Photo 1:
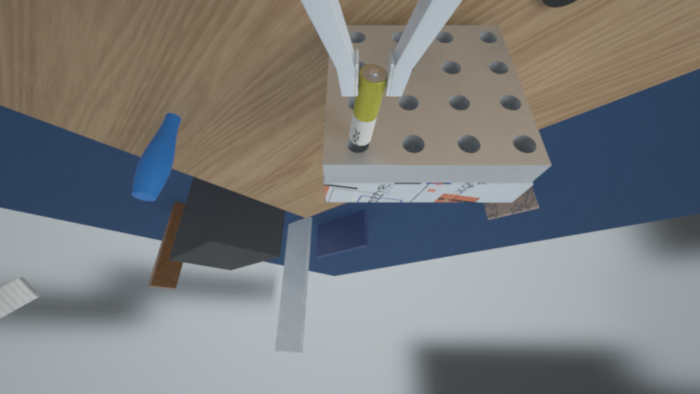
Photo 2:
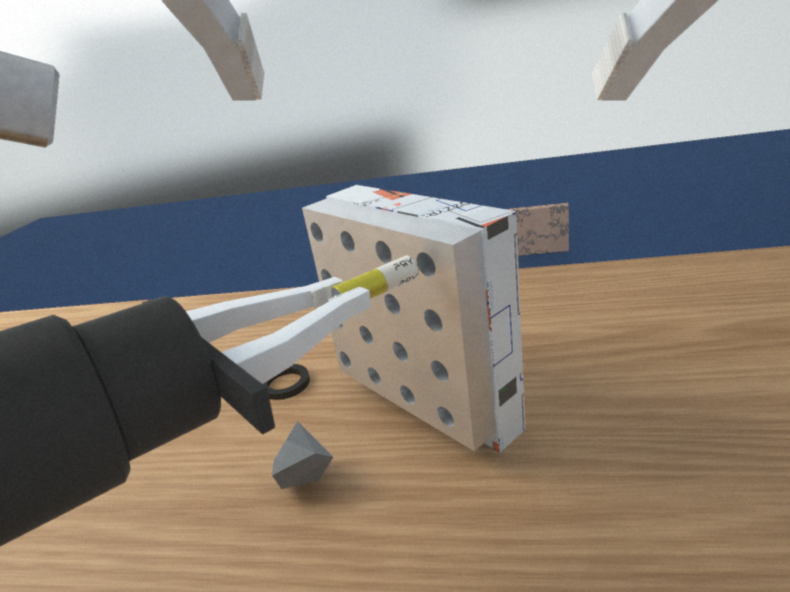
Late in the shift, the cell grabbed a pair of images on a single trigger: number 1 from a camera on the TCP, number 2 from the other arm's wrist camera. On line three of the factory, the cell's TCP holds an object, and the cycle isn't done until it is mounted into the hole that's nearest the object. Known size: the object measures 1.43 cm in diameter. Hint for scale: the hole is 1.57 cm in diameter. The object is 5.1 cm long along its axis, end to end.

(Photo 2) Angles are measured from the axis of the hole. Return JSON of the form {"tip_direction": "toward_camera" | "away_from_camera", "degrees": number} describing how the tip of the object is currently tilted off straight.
{"tip_direction": "toward_camera", "degrees": 5.4}

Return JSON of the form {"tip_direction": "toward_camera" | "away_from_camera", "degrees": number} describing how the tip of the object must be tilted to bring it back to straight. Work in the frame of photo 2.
{"tip_direction": "away_from_camera", "degrees": 5.4}

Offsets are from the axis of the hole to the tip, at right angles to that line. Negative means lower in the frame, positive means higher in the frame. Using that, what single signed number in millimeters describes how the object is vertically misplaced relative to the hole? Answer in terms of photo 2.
+2.9 mm

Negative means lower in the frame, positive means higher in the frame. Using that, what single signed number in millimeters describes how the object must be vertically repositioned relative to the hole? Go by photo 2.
-2.9 mm

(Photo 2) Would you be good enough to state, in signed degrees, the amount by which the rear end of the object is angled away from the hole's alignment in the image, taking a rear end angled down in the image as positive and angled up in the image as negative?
-3.2°
